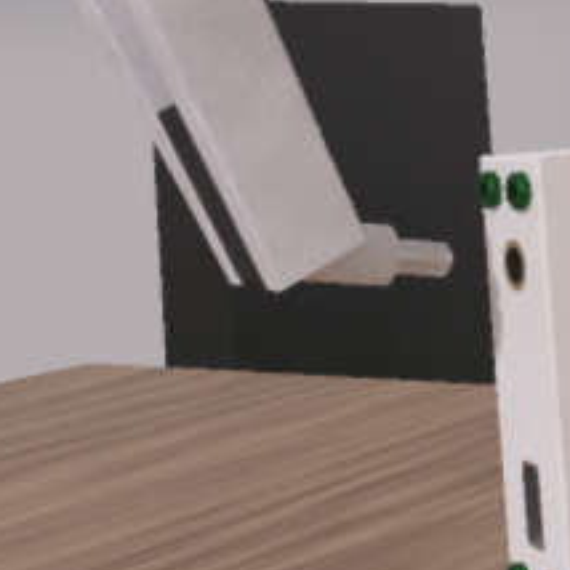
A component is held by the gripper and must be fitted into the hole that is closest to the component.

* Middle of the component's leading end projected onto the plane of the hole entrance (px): (507, 253)

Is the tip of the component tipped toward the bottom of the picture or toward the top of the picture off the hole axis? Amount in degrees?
Down, 9°

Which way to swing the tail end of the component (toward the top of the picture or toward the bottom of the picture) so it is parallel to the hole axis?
Down
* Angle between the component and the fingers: 57°
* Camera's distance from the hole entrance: 27.4 cm
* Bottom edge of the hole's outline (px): (517, 284)
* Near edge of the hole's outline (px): (523, 264)
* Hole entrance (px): (514, 265)
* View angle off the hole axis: 64°
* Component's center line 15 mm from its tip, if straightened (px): (360, 269)
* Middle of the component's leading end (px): (446, 260)

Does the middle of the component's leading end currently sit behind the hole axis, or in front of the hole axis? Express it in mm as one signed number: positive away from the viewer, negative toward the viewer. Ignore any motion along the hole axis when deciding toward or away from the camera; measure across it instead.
2.1

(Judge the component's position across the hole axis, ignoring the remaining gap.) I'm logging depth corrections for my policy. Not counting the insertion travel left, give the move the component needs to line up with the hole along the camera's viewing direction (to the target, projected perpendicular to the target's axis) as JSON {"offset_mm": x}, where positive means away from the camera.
{"offset_mm": -2.1}
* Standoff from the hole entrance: 11.1 mm
